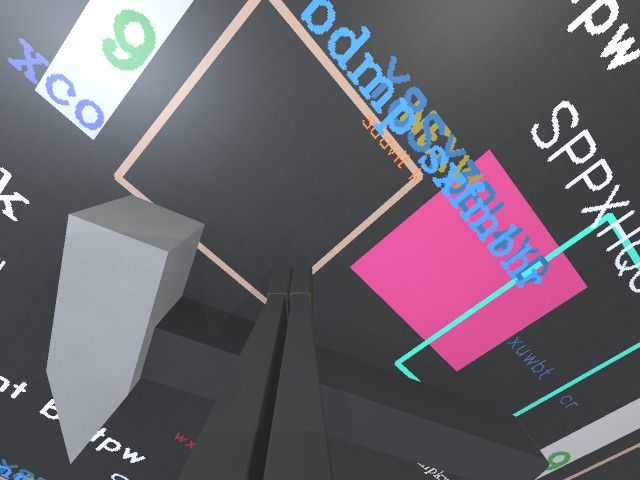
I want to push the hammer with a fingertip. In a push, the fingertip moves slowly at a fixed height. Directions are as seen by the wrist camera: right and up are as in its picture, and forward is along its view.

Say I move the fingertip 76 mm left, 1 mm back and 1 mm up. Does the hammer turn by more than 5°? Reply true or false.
true
